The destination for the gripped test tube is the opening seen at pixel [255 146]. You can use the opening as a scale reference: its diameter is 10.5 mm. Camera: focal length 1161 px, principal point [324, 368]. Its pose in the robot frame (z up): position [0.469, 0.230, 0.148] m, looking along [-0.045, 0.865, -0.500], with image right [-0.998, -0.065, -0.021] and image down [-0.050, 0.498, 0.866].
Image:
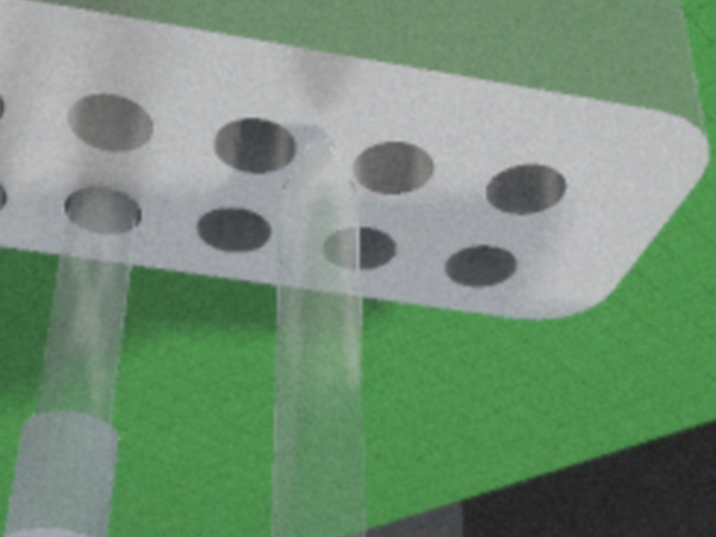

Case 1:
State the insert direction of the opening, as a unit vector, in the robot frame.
[0.00, 0.00, -1.00]
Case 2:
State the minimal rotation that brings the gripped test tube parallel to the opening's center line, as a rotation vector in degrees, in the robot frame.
[-1, 1, 0]
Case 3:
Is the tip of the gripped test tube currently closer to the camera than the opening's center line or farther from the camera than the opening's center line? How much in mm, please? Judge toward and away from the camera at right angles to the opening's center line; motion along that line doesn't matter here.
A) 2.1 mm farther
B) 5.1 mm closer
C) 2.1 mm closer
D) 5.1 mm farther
B
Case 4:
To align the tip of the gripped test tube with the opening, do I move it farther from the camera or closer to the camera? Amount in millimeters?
5.1 mm farther
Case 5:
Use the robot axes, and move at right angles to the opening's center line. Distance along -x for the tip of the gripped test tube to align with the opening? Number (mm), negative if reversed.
-7.8
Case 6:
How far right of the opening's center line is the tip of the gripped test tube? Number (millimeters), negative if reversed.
+7.9
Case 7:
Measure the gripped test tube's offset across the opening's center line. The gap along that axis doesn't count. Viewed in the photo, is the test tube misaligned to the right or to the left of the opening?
Right
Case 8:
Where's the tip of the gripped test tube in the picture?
[319, 143]
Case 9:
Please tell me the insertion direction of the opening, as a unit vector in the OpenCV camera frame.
[0.02, -0.87, 0.50]
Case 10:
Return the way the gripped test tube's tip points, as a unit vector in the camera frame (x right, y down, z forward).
[0.00, -0.86, 0.52]
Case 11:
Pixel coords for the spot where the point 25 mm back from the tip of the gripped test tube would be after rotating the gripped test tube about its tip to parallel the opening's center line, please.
[314, 318]
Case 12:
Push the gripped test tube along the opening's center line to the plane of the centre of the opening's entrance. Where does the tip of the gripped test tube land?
[319, 122]
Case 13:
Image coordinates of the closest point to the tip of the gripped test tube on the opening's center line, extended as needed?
[253, 167]
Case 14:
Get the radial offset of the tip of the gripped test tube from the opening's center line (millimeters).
9.4
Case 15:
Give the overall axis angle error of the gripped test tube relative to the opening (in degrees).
2
